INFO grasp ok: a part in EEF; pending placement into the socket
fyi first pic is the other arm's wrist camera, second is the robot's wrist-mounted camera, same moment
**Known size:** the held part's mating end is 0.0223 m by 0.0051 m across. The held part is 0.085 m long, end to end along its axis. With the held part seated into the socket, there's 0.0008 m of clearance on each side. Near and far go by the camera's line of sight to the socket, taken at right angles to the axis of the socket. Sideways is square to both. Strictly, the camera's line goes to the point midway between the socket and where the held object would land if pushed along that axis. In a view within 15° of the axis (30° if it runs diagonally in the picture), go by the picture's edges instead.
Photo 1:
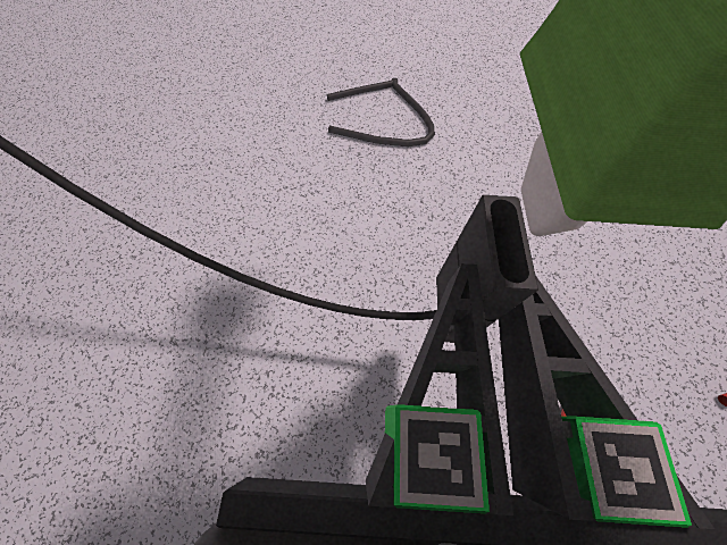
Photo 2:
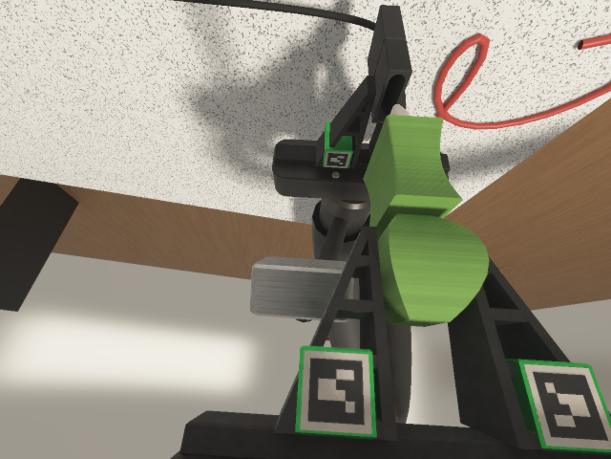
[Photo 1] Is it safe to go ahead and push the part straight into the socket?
Yes. It's lined up and straight, so slide it straight in.
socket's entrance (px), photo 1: [508, 238]
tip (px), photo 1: [532, 209]
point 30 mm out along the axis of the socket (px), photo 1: [595, 133]
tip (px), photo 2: [392, 117]
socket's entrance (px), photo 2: [390, 100]
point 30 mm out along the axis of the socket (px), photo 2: [396, 150]
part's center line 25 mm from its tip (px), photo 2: [398, 162]
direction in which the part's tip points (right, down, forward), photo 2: [0.06, -0.90, 0.43]
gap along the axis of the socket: 11.1 mm
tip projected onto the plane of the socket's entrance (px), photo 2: [390, 100]
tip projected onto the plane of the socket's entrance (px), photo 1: [508, 238]
